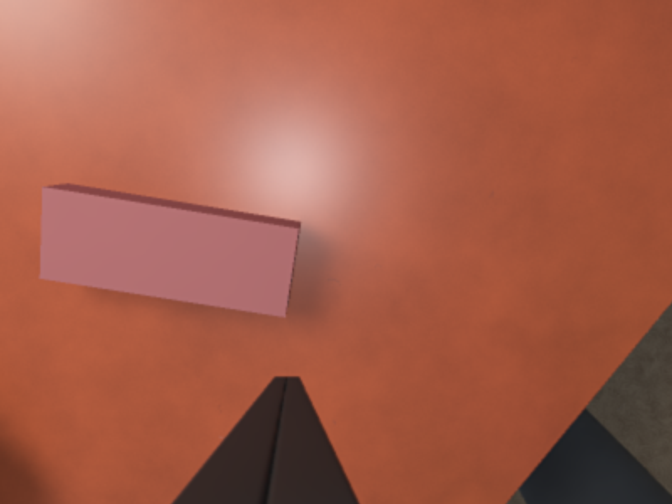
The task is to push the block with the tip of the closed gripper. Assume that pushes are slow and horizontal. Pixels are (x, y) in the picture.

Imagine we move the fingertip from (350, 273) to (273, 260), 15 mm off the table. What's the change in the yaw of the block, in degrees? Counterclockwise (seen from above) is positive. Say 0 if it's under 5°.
0
